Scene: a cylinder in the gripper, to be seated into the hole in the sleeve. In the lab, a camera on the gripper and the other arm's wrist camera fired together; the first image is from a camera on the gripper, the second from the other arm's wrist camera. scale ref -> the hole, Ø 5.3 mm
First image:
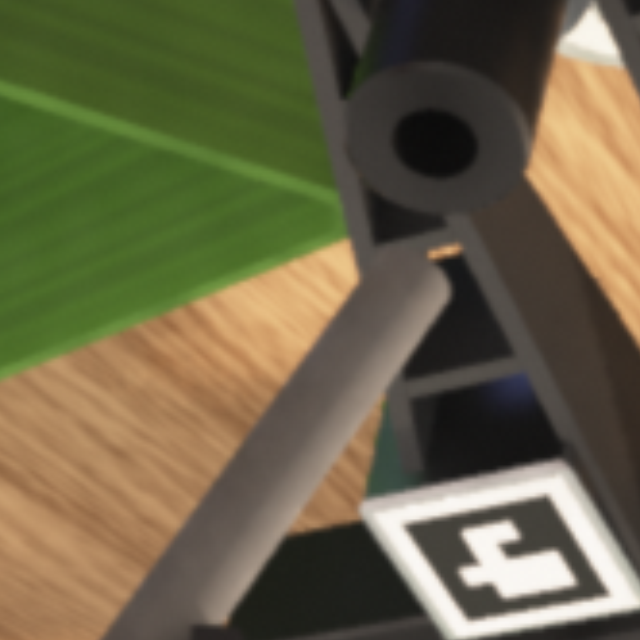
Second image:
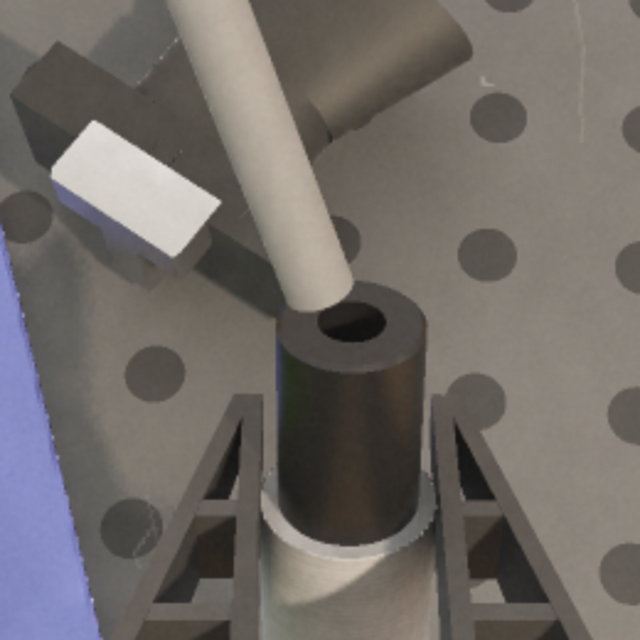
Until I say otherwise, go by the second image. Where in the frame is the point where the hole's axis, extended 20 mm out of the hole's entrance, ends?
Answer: (356, 93)
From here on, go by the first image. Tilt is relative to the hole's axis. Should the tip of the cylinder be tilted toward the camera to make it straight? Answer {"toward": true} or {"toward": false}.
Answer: {"toward": false}
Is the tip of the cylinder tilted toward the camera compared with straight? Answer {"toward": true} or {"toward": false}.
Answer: {"toward": true}
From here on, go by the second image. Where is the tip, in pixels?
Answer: (320, 290)
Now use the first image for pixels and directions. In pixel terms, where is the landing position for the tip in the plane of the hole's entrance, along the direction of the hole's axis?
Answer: (430, 211)
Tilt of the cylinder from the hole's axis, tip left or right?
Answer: right
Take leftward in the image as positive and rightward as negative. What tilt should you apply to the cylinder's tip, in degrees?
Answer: 16°
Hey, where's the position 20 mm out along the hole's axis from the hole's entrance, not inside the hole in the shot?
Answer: (373, 366)
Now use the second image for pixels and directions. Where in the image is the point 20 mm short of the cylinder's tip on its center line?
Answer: (227, 51)
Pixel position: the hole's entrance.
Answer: (351, 321)
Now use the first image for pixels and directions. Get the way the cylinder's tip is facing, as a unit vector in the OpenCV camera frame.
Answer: [0.52, -0.72, 0.47]
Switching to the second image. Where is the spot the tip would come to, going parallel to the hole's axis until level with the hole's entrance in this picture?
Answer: (319, 359)
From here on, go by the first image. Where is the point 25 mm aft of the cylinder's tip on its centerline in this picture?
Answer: (204, 570)
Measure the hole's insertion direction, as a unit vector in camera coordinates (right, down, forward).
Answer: [0.25, -0.73, 0.64]
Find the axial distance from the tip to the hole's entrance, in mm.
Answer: 6.3 mm
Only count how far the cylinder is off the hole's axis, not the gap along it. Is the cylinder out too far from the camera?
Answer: Yes
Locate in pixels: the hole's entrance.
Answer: (434, 144)
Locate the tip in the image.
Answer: (411, 277)
